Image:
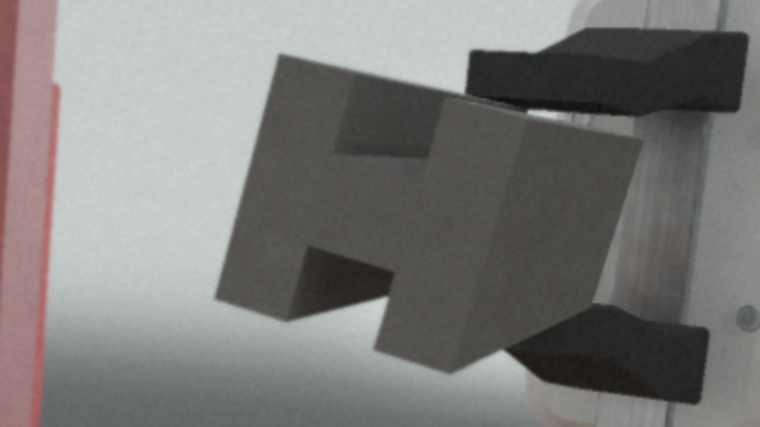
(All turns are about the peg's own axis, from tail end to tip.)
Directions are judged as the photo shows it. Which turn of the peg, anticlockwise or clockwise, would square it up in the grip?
Anticlockwise

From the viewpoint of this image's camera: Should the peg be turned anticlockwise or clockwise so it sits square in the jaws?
Anticlockwise

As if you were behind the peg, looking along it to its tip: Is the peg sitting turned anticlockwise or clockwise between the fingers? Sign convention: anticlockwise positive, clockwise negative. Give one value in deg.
11

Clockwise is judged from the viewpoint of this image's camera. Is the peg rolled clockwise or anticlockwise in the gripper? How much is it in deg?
Clockwise, 11 degrees
